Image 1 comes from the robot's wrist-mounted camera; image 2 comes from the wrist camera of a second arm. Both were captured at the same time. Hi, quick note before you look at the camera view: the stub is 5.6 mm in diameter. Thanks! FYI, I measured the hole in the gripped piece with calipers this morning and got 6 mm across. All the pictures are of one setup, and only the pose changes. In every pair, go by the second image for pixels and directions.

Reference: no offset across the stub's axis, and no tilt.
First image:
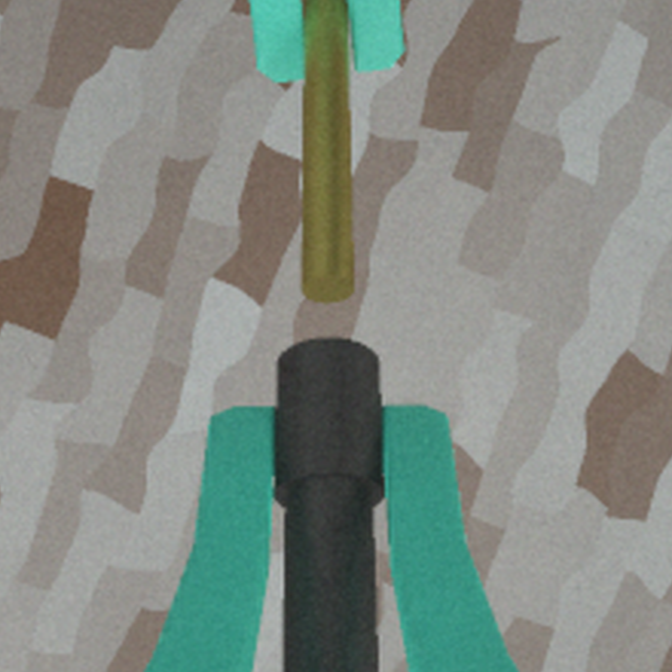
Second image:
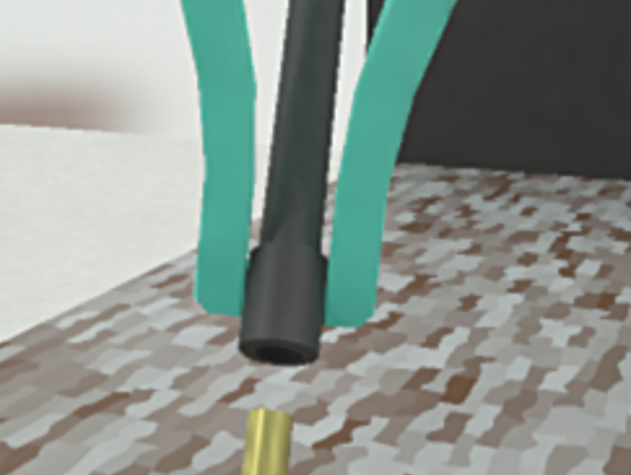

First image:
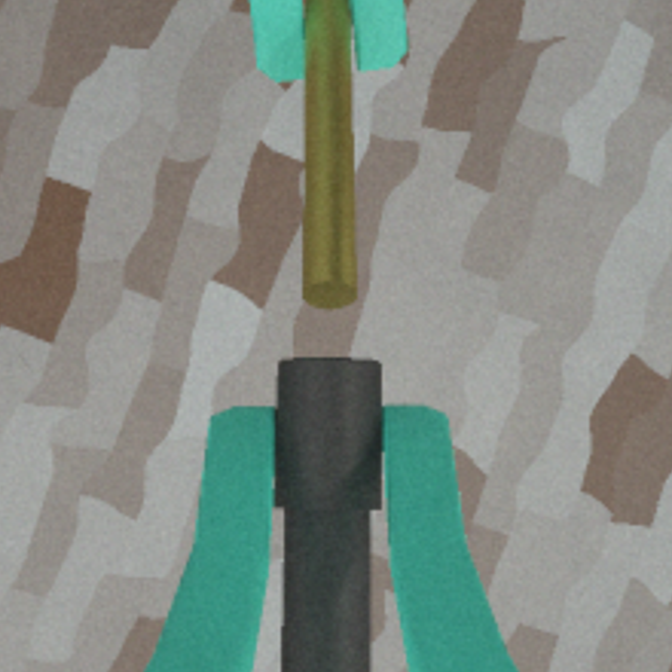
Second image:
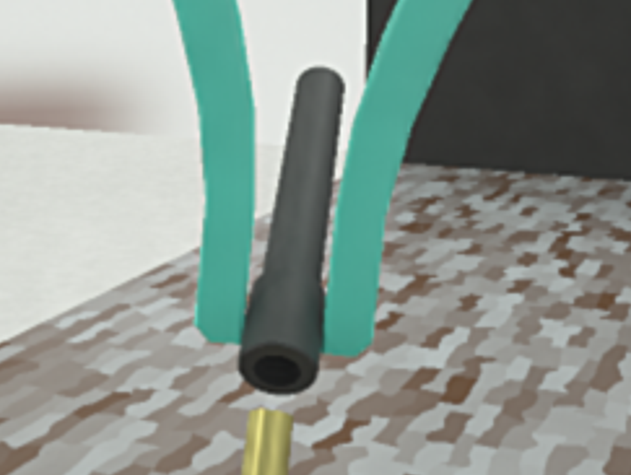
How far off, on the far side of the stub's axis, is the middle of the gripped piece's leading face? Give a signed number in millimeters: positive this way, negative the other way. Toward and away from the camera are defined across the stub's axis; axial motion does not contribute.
1.5
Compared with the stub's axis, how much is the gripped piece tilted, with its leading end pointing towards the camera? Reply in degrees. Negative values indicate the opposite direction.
23
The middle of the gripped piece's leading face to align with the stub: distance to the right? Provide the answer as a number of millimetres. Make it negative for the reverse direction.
-0.1
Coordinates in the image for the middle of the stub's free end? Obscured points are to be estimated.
[271, 415]
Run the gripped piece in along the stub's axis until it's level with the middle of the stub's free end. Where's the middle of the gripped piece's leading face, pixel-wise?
[271, 418]
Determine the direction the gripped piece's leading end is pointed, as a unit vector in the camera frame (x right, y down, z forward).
[-0.14, 0.68, -0.72]

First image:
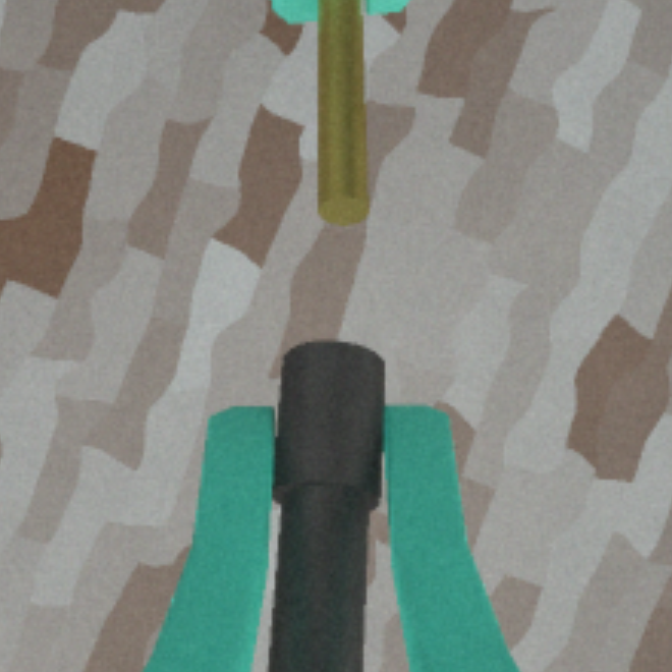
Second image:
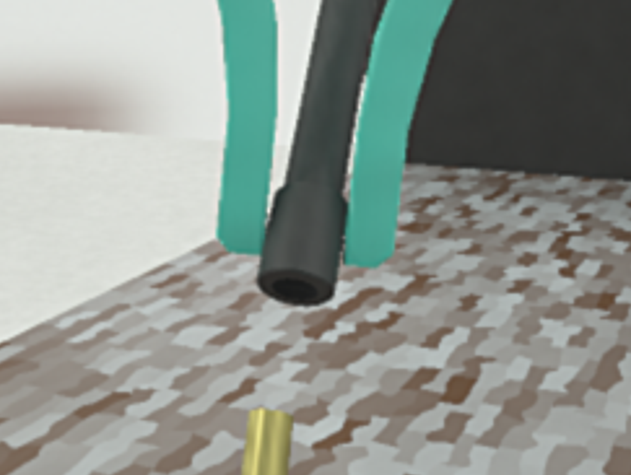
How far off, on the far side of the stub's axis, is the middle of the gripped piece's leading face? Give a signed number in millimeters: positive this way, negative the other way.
0.4
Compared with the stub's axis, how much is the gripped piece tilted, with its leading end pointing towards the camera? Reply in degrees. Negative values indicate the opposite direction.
5
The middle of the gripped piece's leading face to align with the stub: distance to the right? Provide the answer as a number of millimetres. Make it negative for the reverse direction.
-1.2
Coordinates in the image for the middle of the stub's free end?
[271, 415]
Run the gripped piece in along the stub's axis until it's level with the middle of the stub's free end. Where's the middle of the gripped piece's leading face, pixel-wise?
[281, 417]
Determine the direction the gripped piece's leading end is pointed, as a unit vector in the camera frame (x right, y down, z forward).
[-0.19, 0.86, -0.47]

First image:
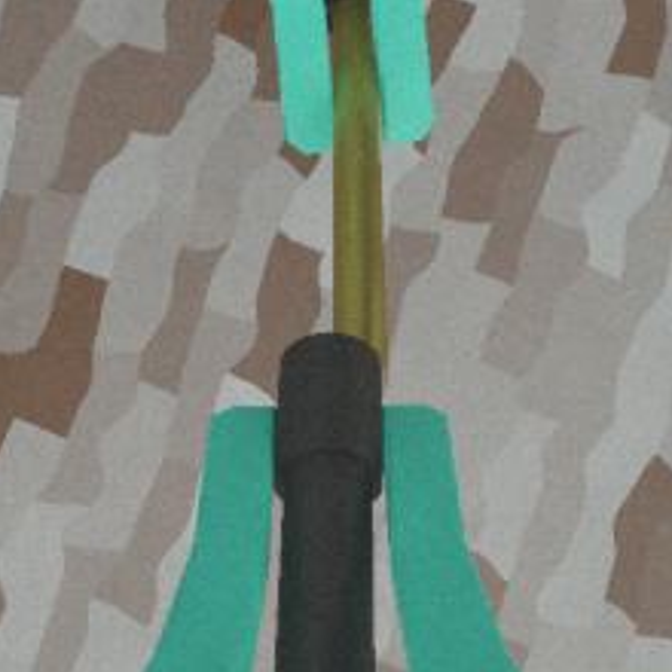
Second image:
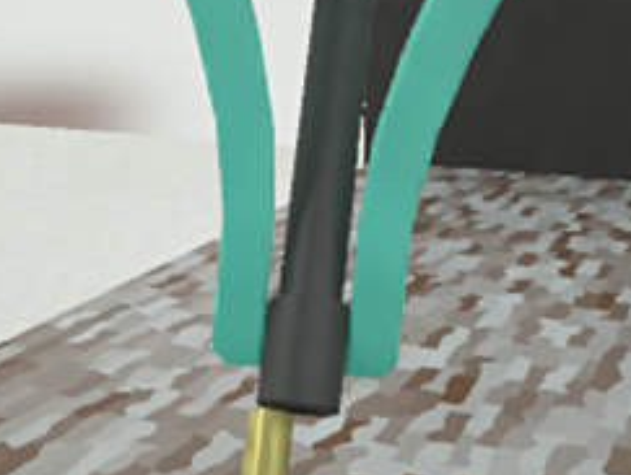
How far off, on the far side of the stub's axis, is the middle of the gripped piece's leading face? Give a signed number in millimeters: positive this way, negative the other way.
-1.0
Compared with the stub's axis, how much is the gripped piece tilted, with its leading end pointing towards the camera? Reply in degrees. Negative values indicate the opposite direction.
-7
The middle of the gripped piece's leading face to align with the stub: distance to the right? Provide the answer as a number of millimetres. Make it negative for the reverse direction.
-3.1
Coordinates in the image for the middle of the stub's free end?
[271, 415]
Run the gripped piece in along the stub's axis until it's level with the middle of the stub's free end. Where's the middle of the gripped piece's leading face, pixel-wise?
[296, 416]
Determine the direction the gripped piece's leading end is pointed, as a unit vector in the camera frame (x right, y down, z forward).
[-0.13, 0.95, -0.27]

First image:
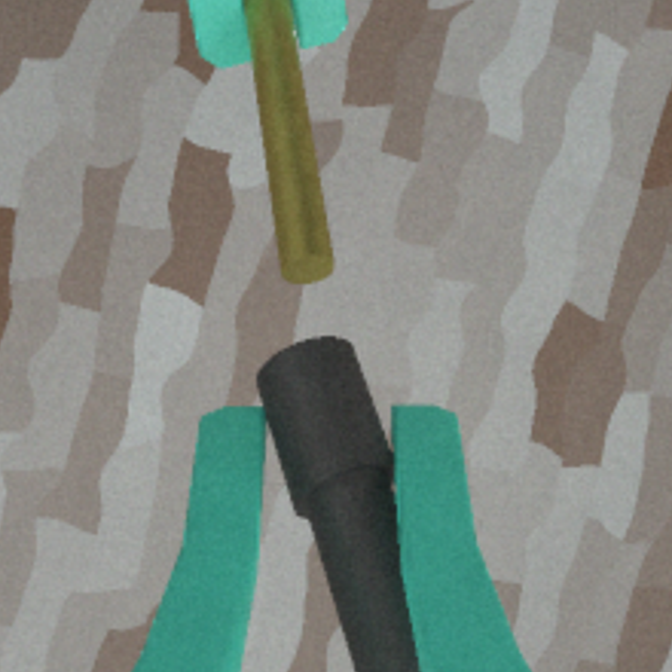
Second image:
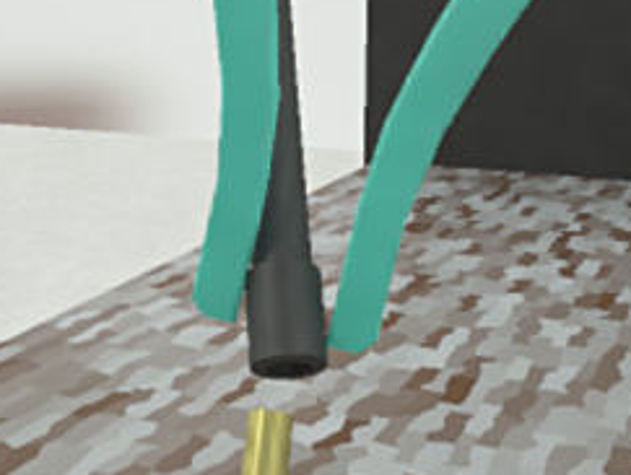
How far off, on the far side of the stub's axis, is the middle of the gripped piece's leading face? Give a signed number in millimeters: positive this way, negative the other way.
4.6
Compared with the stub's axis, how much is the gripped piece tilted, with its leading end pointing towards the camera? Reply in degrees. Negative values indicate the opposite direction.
1
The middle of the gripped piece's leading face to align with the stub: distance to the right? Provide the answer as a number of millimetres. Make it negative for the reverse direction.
-1.6
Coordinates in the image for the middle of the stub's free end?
[271, 415]
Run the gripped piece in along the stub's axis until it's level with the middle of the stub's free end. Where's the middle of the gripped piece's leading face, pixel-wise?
[283, 426]
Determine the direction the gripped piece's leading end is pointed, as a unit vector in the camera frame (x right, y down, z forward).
[0.05, 0.91, -0.41]

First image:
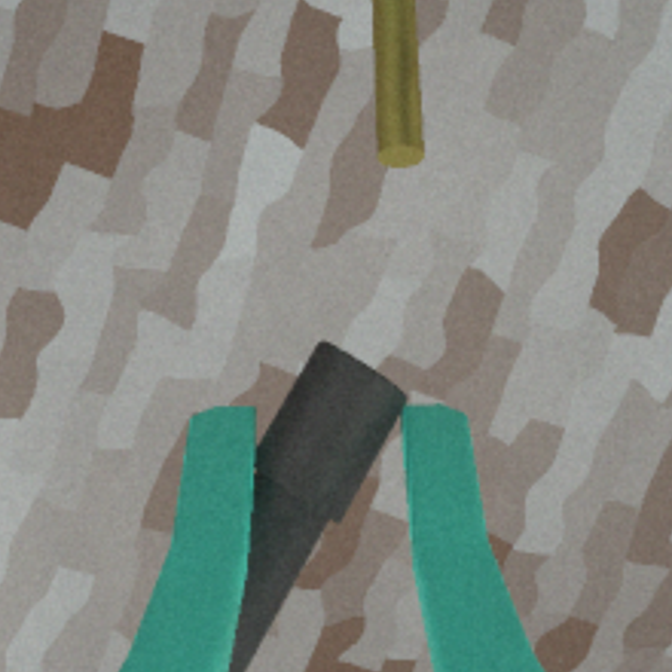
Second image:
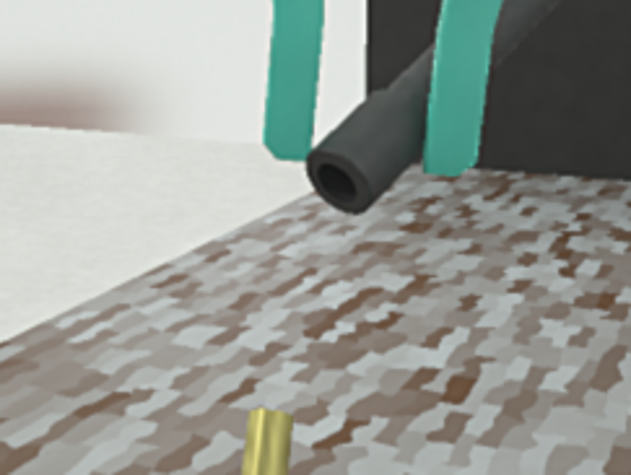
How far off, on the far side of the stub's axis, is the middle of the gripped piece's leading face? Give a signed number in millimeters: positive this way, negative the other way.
-9.2
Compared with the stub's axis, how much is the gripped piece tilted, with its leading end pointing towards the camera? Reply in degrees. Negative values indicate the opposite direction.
14
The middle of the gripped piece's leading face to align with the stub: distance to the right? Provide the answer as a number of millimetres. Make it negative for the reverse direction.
-5.0
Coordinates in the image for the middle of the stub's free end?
[271, 415]
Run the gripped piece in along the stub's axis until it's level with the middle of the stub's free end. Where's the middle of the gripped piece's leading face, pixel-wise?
[316, 399]
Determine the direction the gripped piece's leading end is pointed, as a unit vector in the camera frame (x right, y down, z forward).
[-0.63, 0.61, -0.47]
